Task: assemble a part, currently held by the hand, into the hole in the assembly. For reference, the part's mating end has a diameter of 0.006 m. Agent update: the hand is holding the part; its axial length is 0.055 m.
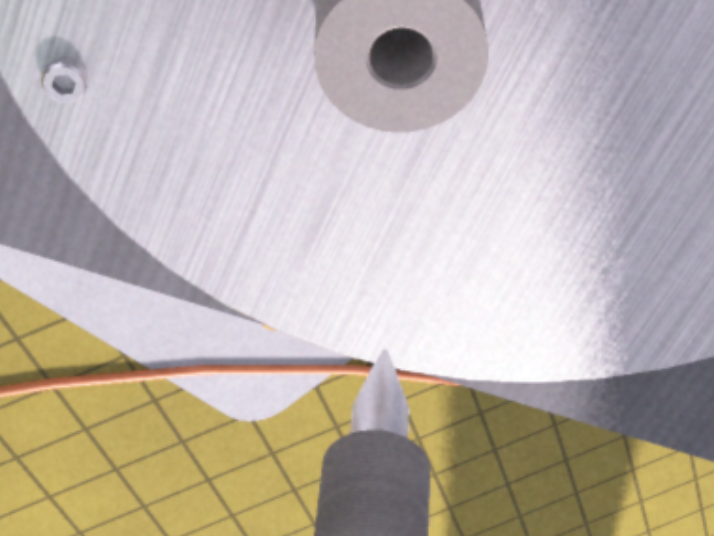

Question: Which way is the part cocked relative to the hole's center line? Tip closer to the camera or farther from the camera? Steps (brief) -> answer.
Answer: If it were straight, the part would be seen about 41° from end-on
It's seen about 43° from end-on
Its tail end leans 43 - 41 = 2° farther from the camera, so its tip points closer to the camera
Final answer: closer
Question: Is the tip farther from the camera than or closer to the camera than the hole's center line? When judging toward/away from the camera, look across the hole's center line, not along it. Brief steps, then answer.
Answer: Tip at (385, 352), hole at (401, 58)
Gap along the axis ≈ 18.5 mm
Pushed straight in, it lands at (381, 250)
Its miss has a component of 190.8 px farther from the camera
Scale that way ≈ 7.35 px/mm
Offset = 190.8 / 7.35 = 26.0 mm
Final answer: farther
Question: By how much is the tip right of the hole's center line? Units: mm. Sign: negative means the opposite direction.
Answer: -3.4
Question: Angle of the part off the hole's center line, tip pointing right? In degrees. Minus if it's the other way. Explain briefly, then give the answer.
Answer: Tip at (385, 352)
20 mm back along its center line: (374, 490)
If it were straight, that would be at (389, 486)
The difference has a component of 15.5 px left
At about 10.22 px/mm, that's 15.5 / 10.22 = 1.5 mm
Its tail end leans asin(1.5 / 20) = 4° that way, so its tip points right
Final answer: 4
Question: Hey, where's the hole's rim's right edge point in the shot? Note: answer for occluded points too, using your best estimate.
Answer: (433, 56)
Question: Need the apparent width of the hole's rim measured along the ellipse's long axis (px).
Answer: 64
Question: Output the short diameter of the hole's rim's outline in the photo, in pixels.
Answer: 56
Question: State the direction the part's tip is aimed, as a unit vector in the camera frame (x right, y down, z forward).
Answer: [0.07, -0.62, 0.78]
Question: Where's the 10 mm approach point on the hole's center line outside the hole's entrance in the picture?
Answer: (404, 105)
